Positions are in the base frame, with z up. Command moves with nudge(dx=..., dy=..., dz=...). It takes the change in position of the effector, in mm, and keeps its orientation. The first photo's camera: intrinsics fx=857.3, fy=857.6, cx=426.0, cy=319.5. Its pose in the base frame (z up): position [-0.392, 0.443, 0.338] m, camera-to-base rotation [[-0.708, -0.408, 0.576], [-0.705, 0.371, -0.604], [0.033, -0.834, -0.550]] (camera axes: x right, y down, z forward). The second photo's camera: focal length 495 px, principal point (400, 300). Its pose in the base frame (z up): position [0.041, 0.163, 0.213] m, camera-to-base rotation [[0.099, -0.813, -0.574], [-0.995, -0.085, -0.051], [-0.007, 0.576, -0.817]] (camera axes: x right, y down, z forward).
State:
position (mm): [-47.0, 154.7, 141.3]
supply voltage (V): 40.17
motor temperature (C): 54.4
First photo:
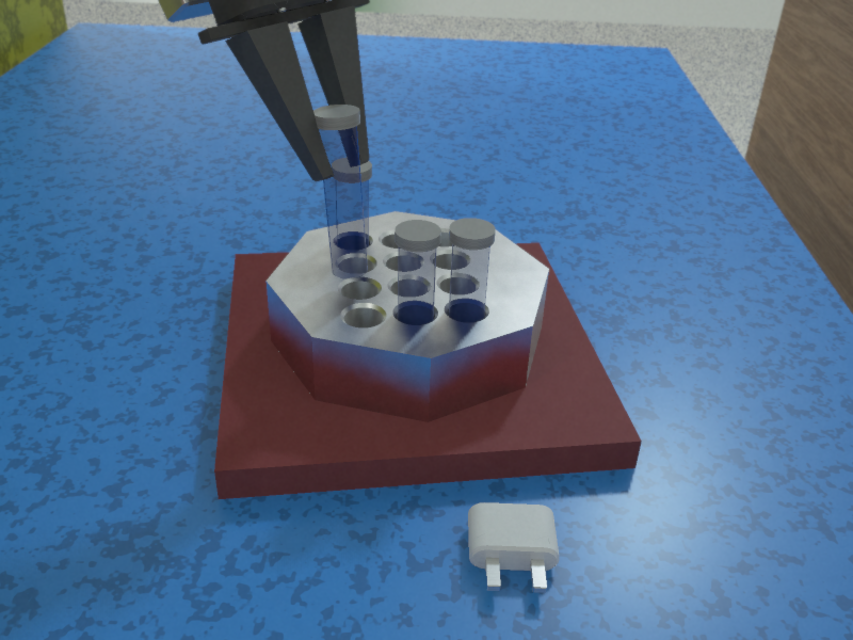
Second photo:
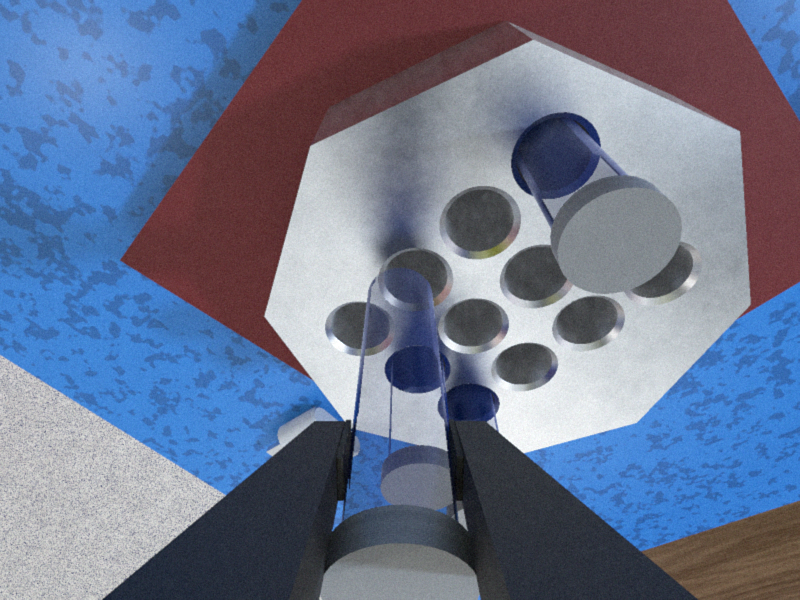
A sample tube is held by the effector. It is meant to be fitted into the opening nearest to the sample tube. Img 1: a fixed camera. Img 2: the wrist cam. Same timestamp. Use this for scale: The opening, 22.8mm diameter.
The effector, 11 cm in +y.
nudge(dx=0.0, dy=110.0, dz=0.0)
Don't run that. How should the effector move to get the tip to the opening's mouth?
nudge(dx=-2.0, dy=-5.7, dz=-12.7)
